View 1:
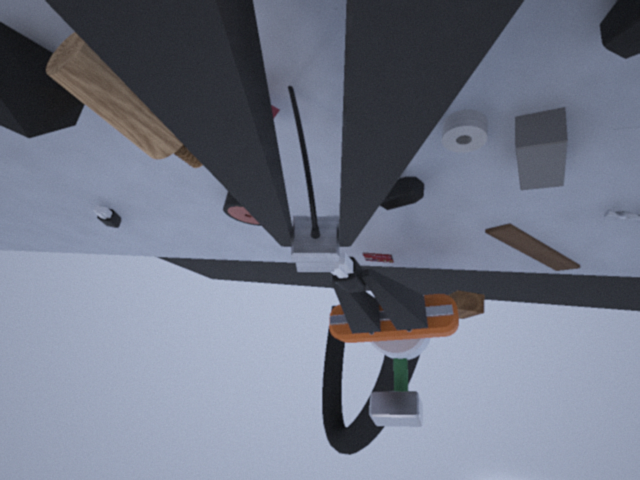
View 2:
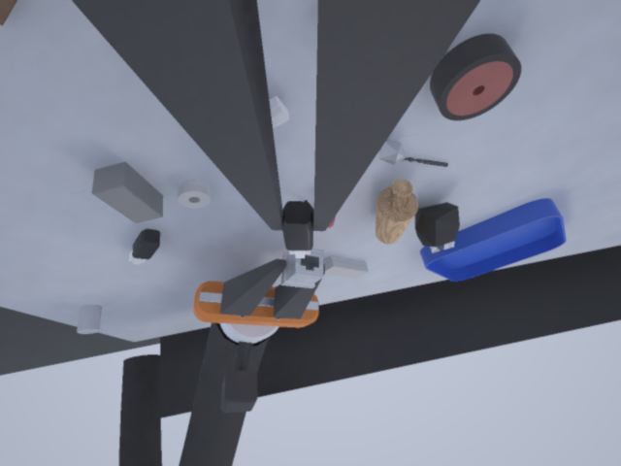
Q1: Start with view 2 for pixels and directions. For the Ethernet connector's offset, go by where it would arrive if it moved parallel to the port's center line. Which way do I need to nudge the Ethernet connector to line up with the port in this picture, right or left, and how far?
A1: Right, 9.9 mm
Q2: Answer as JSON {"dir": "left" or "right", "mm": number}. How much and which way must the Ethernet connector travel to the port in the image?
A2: {"dir": "right", "mm": 9.9}
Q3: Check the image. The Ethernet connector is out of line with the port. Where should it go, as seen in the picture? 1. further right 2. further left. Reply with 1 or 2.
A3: 1
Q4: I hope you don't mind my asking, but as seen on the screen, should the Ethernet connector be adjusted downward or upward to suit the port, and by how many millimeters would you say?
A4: Downward, 2.6 mm
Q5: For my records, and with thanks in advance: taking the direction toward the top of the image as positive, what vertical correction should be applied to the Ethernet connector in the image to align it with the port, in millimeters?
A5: -2.6 mm
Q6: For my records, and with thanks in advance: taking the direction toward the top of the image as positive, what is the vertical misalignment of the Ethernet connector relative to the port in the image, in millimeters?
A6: +2.6 mm
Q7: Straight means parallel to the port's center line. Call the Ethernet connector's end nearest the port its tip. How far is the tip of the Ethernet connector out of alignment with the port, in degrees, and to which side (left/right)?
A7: 21 degrees, right
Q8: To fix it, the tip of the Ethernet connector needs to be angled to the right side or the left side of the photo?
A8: It needs to be angled to the left side.
